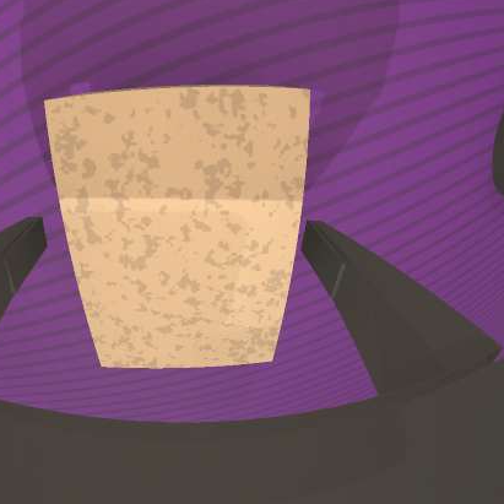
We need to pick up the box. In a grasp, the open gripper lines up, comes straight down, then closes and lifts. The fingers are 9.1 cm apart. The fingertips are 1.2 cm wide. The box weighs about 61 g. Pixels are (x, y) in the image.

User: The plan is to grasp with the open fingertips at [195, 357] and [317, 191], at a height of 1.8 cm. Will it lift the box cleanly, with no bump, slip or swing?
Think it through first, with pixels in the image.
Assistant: Way in: clear.
The fingers overlap it by 2.4 cm from their tips.
They meet a corner or a slope.
That's too steep for friction to hold.
Answer: No.
